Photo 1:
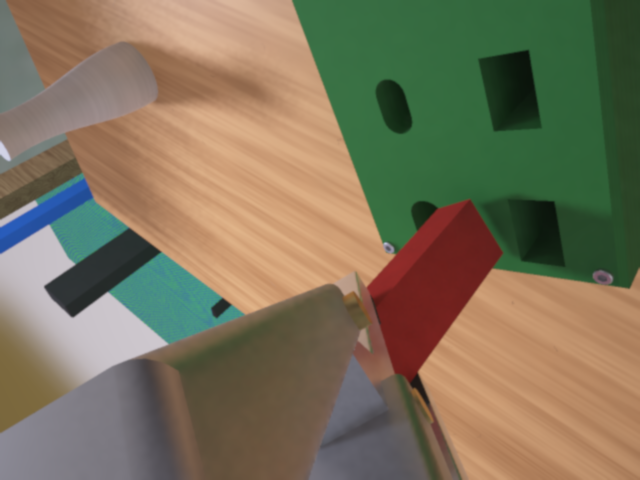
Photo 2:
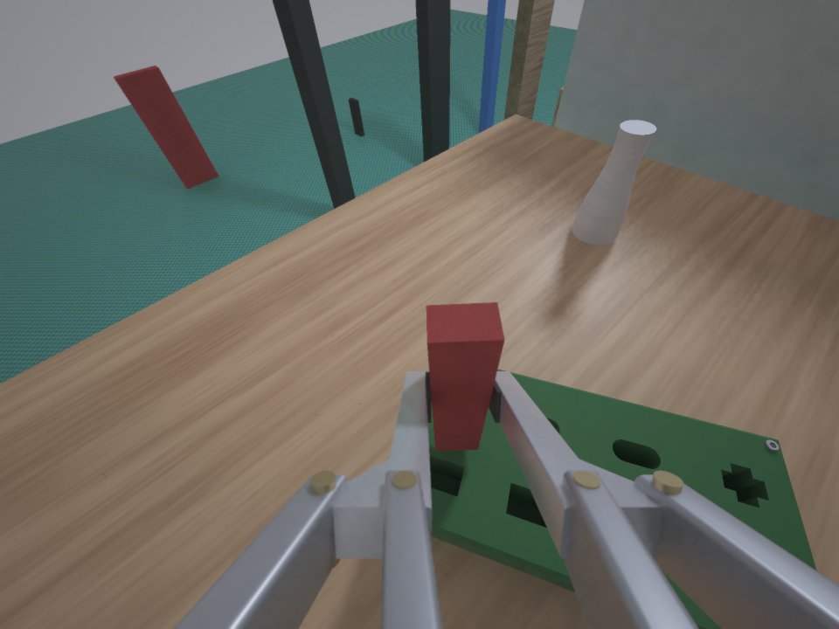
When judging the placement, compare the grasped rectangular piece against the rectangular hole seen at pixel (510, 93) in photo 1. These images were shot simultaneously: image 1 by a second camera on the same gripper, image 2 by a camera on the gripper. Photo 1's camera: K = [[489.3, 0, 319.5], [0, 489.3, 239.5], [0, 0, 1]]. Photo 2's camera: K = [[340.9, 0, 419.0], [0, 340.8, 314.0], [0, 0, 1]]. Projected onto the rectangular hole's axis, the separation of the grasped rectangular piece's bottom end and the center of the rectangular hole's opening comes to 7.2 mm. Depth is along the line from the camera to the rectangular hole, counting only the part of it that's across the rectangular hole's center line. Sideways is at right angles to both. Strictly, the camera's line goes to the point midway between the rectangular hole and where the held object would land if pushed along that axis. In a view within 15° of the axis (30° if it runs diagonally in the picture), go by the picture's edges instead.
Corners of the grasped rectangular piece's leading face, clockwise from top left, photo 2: (434, 424), (475, 423), (478, 449), (435, 450)
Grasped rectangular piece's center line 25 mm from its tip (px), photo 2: (457, 416)
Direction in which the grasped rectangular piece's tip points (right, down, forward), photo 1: [0.62, -0.58, 0.53]
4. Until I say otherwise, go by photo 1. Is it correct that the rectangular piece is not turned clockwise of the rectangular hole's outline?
Yes
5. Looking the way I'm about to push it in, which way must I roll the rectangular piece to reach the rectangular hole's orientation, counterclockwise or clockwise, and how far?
Clockwise, 19°.
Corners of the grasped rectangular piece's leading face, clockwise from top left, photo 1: (438, 208), (470, 198), (503, 253), (470, 258)
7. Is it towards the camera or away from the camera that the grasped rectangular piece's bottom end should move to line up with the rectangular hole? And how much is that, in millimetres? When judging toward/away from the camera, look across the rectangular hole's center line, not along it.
38.9 mm towards
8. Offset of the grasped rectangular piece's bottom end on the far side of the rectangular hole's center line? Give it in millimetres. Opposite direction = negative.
38.9
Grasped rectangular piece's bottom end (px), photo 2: (455, 436)
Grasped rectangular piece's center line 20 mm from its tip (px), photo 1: (437, 270)
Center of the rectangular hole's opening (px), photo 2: (531, 505)
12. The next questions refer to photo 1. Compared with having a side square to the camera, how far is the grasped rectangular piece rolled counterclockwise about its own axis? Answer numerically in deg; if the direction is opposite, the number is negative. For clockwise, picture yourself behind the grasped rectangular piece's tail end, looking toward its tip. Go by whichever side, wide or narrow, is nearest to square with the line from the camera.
-29
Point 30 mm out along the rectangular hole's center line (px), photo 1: (452, 150)
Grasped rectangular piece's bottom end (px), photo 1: (470, 230)
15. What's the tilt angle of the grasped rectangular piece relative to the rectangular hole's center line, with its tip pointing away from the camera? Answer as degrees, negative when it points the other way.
0
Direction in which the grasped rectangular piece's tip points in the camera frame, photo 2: [0.06, 0.62, 0.78]
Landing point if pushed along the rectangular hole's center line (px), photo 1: (480, 217)
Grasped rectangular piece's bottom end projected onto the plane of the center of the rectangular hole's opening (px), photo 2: (455, 441)
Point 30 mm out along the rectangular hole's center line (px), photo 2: (547, 491)
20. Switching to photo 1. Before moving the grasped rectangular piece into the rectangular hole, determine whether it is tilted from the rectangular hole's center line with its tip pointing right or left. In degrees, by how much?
0°
